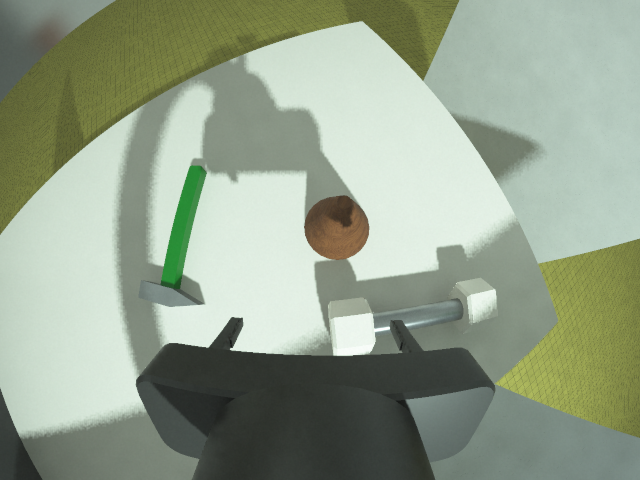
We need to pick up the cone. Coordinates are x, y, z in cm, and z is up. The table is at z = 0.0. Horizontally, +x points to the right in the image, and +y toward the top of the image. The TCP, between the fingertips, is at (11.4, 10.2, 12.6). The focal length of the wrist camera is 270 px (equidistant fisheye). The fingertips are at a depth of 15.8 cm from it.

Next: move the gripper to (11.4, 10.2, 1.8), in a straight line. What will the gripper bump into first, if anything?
The dumbbell
